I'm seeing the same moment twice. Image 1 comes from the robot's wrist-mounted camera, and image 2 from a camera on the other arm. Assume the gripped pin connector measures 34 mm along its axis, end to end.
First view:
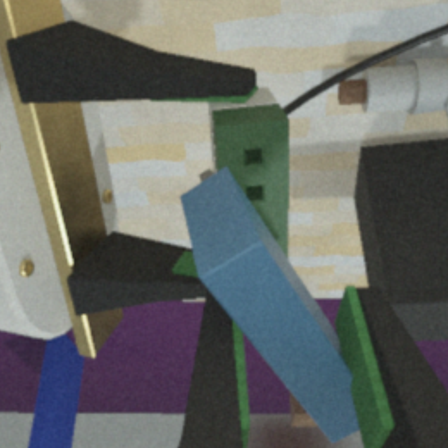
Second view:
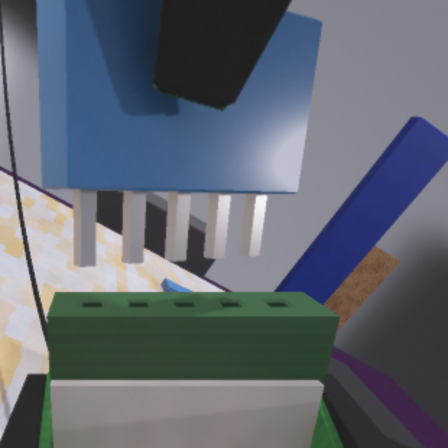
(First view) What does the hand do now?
Tilt the gripped pin connector's tail end 4° left, pivoting on its leading end. Roll it 28° clockwise, as seen from its tail end. Shift the gripped pin connector 0.002 m right and 0.003 m farther from the camera. Then slide it straight in.
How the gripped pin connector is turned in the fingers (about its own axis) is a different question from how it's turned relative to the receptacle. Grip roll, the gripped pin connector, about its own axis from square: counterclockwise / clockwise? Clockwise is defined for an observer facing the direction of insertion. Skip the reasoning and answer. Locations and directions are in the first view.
counterclockwise
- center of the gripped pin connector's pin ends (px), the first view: (249, 236)
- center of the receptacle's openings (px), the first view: (255, 228)
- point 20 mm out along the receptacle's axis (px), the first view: (272, 281)
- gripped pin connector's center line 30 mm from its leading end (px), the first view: (293, 337)
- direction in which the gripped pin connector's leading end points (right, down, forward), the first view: [-0.12, -0.51, 0.85]
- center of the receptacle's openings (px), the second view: (185, 303)
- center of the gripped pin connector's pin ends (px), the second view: (175, 260)
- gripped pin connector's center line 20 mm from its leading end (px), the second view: (184, 120)
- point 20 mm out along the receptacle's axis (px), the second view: (195, 178)
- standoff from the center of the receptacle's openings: 0.008 m
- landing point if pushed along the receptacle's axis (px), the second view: (172, 307)
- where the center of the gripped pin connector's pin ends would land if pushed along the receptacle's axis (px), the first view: (244, 218)
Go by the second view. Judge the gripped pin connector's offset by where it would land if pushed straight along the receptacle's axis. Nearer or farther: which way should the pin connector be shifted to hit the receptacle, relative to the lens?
Farther
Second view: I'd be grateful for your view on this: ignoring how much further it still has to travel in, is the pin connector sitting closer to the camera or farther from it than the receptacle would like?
closer
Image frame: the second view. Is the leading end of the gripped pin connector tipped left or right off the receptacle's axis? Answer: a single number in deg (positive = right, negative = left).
0
